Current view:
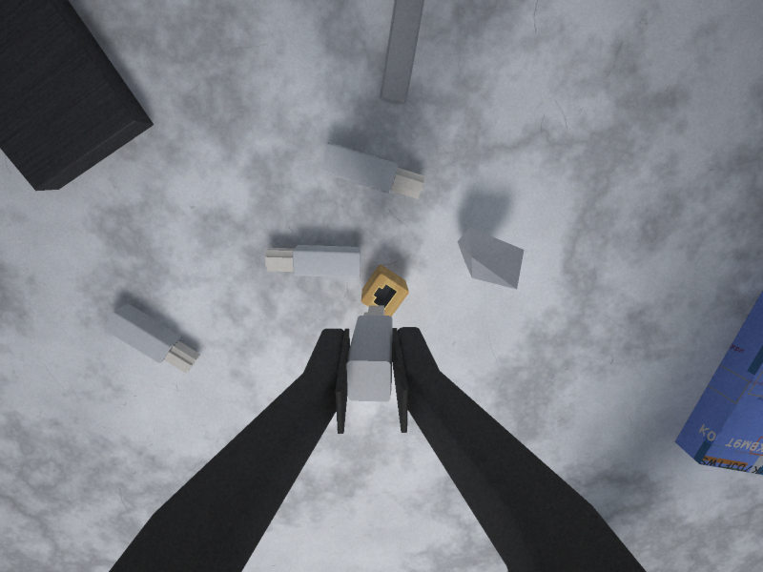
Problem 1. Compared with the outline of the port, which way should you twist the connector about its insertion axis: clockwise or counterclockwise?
Twist it clockwise.
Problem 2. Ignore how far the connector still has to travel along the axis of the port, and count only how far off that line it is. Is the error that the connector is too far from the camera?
No
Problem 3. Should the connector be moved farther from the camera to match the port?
Yes
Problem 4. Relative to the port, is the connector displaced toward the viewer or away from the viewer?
Toward the viewer
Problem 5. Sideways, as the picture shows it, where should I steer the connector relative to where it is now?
Further right
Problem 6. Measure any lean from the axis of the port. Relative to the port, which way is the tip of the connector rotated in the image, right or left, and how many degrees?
Right, 4 degrees
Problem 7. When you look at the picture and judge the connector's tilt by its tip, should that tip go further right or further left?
The tip should go further left.
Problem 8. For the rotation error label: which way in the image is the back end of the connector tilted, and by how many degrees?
Left, 4°
